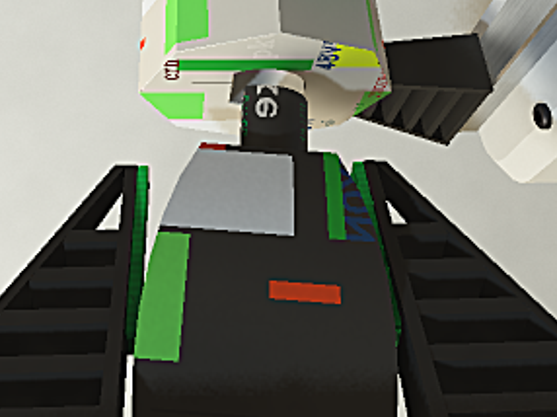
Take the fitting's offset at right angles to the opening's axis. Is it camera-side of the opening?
Yes.
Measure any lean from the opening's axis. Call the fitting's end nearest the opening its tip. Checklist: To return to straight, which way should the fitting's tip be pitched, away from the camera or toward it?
The tip should be pitched 2° away from the camera.
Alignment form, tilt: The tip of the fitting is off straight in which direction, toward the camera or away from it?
The tip is off straight by 2° toward the camera.
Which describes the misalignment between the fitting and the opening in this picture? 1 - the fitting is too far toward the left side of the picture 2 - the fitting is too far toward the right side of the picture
2
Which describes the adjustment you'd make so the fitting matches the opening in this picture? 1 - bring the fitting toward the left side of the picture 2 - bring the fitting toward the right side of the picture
1
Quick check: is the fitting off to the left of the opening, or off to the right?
It's off to the right.
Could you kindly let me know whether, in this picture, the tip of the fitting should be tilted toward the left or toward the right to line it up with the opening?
The tip should be tilted toward the left.
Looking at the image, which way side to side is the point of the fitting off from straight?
Right
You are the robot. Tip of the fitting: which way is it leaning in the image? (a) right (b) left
a
